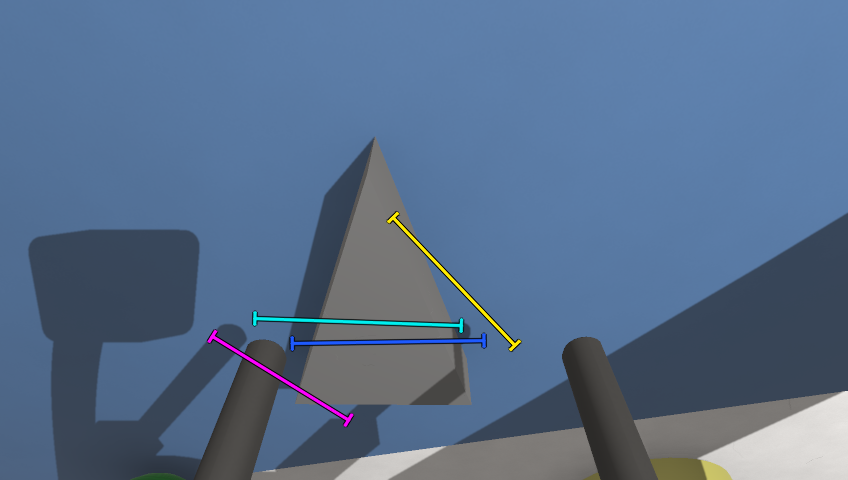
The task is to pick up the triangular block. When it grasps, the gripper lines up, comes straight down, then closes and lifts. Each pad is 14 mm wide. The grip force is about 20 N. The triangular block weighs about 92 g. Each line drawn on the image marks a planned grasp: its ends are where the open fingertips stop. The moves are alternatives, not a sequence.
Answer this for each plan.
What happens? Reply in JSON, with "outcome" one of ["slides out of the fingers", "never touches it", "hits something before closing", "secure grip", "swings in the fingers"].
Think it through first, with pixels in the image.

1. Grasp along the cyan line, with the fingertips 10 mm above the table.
Open fingertips: (254, 318) and (461, 325)
Way in: clear.
The fingers overlap it by 14 mm from their tips.
Width at the pads: 51 mm
Once gripped, the pads press on it about 20° from head-on.
Weight: about 92 g
Center of mass: (382, 325), 1 mm horizontally from the middle of where it's gripped
The pads can hold that.
Answer: {"outcome": "secure grip"}

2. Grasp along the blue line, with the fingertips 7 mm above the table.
Open fingertips: (292, 343) and (484, 340)
Way in: clear.
The fingers overlap it by 17 mm from their tips.
Width at the pads: 63 mm
Once gripped, the pads press on it about 20° from head-on.
Weight: about 92 g
Center of mass: (382, 325), 17 mm horizontally from the middle of where it's gripped
The pads can hold that.
Answer: {"outcome": "secure grip"}
